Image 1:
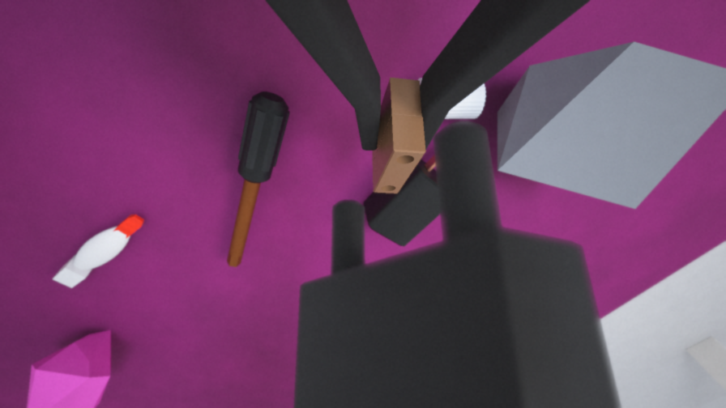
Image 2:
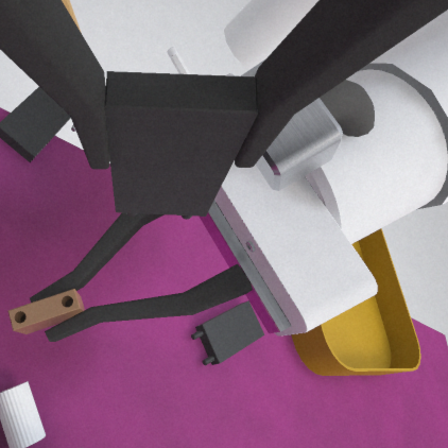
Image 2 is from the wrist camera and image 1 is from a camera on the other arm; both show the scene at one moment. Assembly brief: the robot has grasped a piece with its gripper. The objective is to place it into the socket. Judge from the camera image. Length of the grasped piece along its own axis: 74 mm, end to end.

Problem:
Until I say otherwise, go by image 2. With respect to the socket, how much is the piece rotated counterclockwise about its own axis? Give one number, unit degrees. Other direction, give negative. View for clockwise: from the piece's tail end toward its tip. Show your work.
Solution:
Across its tip, its midline runs from [126, 211] to [192, 214]
Matched to the socket, that would run from [127, 223] to [189, 203]
So it's rolled about 21° clockwise
=> -21
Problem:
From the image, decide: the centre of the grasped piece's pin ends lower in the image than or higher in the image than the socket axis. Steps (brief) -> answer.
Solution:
Tip at [159, 213], socket at [43, 309]
Gap along the axis ≈ 27.0 mm
Pushed straight in, it lands at [155, 234]
Its miss has a component of 74.8 px up in the image
Scale that way ≈ 2.29 px/mm
Offset = 74.8 / 2.29 = 32.7 mm
=> higher
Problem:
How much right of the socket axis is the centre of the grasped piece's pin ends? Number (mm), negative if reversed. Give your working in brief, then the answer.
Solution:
Tip at [159, 213], socket at [43, 309]
Gap along the axis ≈ 27.0 mm
Pushed straight in, it lands at [155, 234]
Its miss has a component of 110.1 px right
Scale that way ≈ 2.33 px/mm
Offset = 110.1 / 2.33 = 47.3 mm
=> 47.3
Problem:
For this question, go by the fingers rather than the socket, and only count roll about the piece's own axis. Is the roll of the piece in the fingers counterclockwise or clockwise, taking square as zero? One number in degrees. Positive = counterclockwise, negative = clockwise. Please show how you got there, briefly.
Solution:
Across its tip, its midline runs from [126, 211] to [192, 214]
Square in the fingers, that would run from [126, 213] to [192, 212]
So it's rolled about 3° clockwise
=> -3
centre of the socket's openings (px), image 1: [396, 175]
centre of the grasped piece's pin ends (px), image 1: [390, 176]
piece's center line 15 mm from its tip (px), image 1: [397, 316]
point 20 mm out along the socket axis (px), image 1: [399, 238]
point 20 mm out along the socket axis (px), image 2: [33, 302]
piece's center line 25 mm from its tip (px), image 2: [164, 186]
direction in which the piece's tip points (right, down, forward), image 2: [0.01, 0.25, 0.97]
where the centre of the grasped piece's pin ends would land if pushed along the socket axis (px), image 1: [383, 1]
